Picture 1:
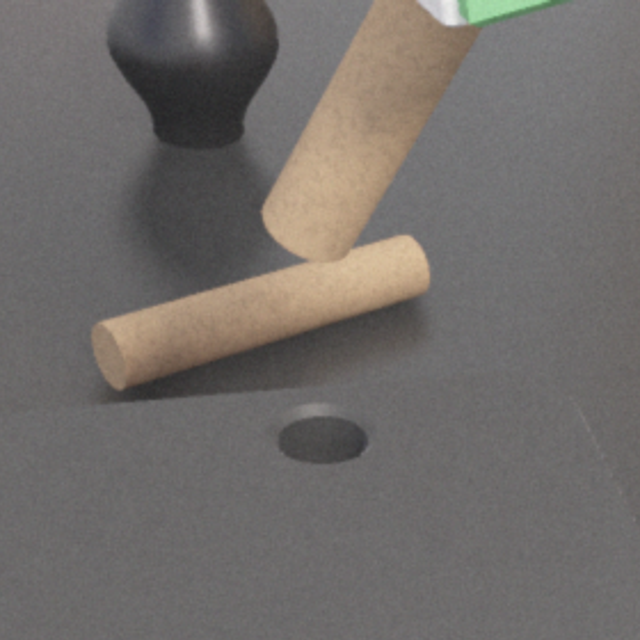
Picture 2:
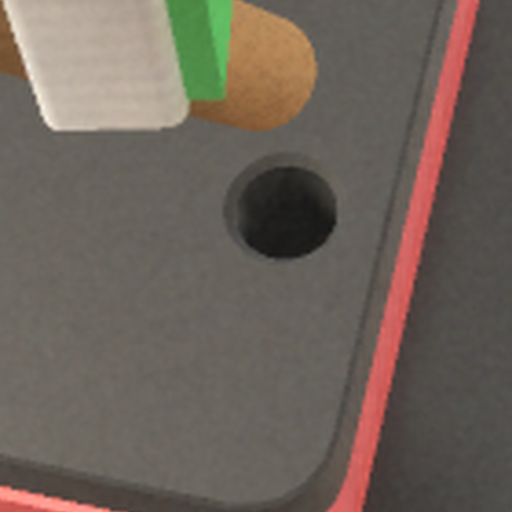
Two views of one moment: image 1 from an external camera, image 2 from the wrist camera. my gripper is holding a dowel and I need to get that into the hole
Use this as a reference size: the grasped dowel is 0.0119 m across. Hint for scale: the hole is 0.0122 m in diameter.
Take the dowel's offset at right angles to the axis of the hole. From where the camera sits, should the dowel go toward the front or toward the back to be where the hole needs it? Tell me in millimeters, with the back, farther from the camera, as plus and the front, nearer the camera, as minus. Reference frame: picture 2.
-1.5 mm

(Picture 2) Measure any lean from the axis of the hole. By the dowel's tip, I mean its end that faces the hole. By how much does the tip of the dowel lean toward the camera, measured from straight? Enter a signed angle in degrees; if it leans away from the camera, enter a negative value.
-15°

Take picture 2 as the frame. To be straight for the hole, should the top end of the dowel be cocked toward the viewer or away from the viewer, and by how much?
Away from the viewer, 15°

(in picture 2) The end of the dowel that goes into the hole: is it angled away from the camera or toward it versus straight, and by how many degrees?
Away from the camera, 15°

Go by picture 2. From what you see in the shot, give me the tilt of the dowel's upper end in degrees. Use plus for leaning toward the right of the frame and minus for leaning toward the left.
-23°

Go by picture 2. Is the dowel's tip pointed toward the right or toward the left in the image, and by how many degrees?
Toward the right, 23°
